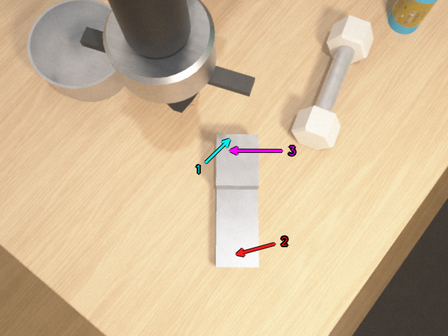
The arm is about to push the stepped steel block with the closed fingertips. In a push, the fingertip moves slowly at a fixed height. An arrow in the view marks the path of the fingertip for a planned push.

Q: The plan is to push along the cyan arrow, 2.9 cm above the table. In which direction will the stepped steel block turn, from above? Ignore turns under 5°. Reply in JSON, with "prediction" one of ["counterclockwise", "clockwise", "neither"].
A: {"prediction": "clockwise"}
